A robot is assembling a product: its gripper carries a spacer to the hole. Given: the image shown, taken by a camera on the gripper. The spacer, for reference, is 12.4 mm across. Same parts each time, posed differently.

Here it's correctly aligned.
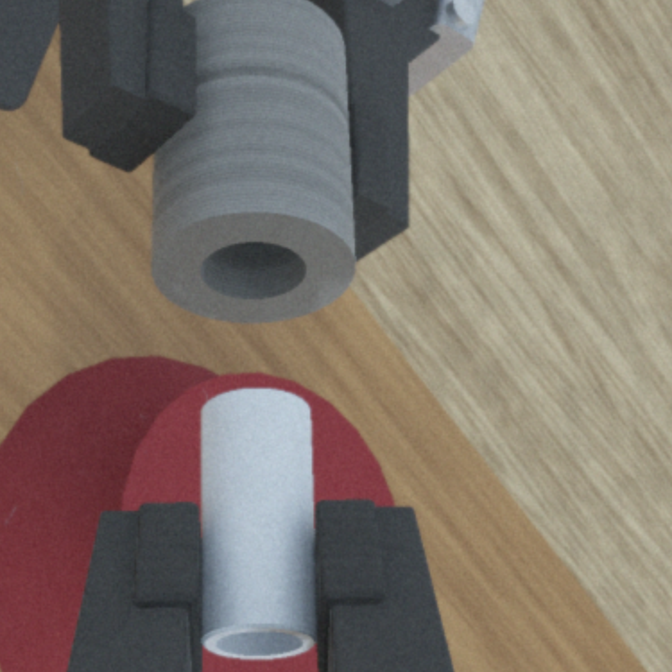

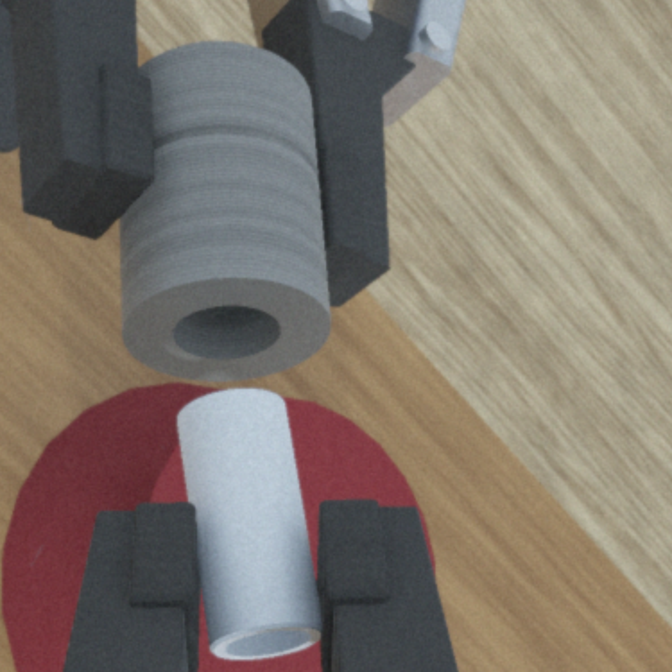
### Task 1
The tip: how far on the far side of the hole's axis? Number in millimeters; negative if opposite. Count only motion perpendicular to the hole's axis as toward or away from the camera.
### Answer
0.0
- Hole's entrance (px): (226, 333)
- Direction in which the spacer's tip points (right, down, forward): [-0.15, -0.93, 0.34]
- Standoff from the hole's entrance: 10.4 mm

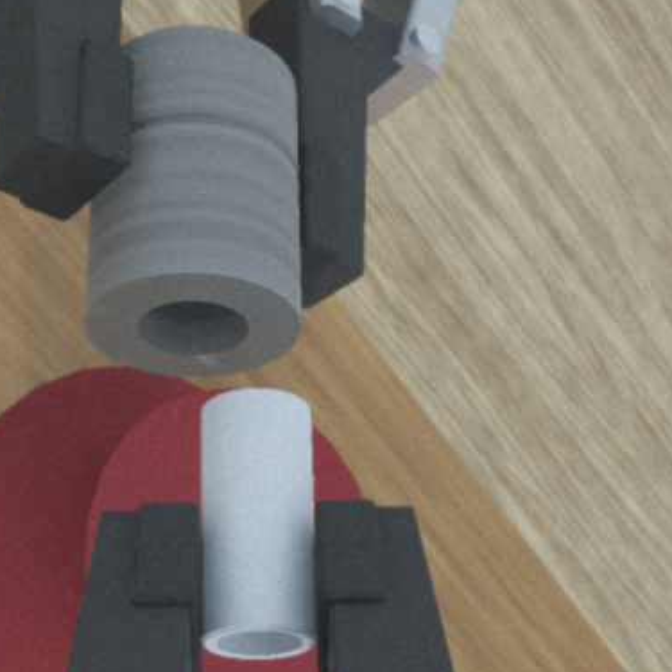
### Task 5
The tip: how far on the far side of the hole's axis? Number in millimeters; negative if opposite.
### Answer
4.4
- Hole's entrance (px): (193, 329)
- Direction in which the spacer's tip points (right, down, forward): [-0.02, -0.93, 0.37]
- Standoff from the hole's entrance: 8.4 mm

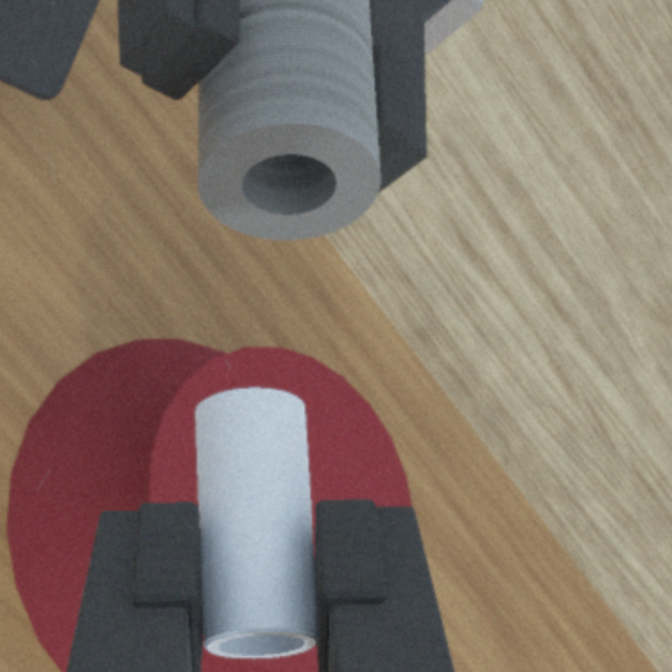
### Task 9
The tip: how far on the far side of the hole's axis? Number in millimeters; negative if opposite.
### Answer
-10.8
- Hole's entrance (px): (289, 185)
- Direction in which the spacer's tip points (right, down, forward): [-0.05, -0.94, 0.32]
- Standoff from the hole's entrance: 39.8 mm
